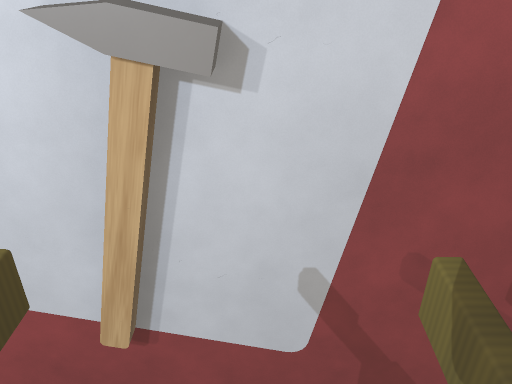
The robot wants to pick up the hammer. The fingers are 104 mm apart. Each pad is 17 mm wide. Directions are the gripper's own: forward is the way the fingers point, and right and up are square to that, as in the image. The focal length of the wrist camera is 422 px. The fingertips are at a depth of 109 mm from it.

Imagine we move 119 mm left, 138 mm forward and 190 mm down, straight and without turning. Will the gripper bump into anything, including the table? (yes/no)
no

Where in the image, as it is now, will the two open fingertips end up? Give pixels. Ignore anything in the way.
(23, 348) and (158, 351)

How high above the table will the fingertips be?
16 mm

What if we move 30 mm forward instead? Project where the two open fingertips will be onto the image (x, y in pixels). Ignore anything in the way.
(66, 218) and (392, 223)
